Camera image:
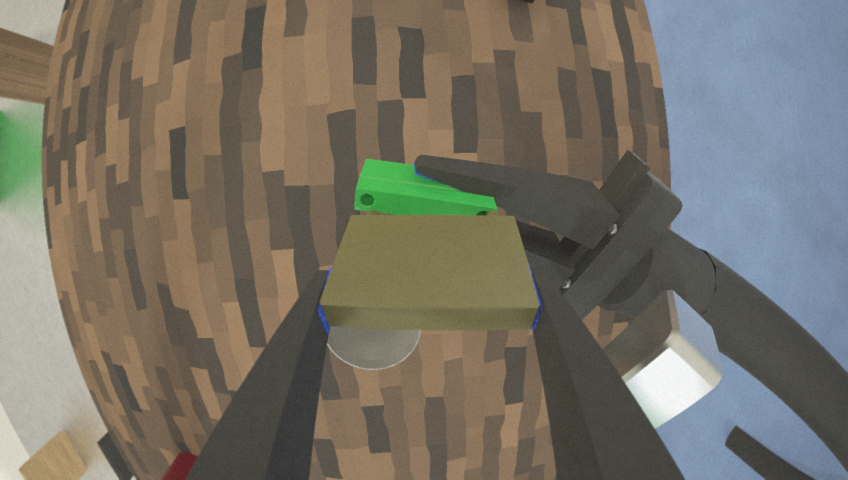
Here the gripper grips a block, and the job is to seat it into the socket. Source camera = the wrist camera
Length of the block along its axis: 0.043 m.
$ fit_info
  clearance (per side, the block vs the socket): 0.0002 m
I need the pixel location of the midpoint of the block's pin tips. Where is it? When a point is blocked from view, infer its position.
(432, 214)

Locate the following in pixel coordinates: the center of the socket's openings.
(426, 208)

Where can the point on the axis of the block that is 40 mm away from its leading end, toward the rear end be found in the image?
(429, 309)

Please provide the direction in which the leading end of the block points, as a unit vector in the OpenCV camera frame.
[0.04, -0.61, 0.79]

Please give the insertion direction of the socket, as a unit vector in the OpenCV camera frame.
[0.00, -0.63, 0.78]

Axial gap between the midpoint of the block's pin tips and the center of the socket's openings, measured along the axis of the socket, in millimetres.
2 mm

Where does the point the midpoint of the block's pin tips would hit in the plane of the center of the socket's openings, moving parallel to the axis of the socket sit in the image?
(432, 211)

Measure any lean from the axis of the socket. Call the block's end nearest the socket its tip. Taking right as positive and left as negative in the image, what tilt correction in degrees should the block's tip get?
-3°

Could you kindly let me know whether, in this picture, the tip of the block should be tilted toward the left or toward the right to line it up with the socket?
The tip should be tilted toward the left.

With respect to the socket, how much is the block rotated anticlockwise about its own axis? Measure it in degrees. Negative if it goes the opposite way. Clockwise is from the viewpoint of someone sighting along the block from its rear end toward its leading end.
11

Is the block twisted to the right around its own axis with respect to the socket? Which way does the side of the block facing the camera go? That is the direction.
No

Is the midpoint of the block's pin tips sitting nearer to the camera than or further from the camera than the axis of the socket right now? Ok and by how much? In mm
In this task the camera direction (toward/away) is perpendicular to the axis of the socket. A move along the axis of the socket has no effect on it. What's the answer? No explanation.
Further, 1 mm

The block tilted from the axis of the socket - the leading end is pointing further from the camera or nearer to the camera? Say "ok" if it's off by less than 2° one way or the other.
ok

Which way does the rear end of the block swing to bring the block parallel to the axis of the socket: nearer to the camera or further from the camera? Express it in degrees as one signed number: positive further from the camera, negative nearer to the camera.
1

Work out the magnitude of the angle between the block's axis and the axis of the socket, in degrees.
3°
